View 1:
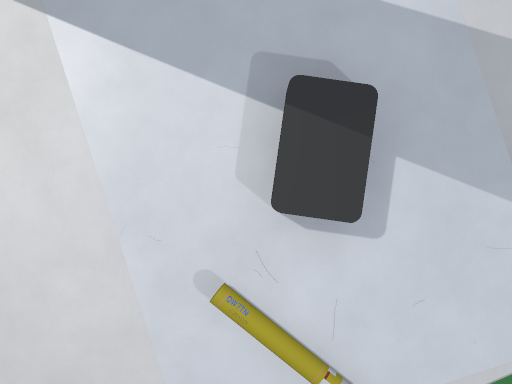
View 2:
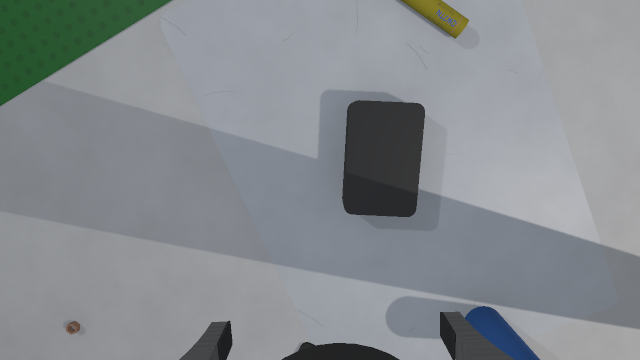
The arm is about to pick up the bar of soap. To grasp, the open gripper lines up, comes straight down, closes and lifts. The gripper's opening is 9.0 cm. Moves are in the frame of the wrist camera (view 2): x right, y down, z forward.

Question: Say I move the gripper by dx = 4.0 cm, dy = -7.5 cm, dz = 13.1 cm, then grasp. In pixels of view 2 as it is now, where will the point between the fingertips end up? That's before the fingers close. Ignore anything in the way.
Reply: [378, 165]

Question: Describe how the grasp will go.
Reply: It's held firmly, and lifts cleanly.
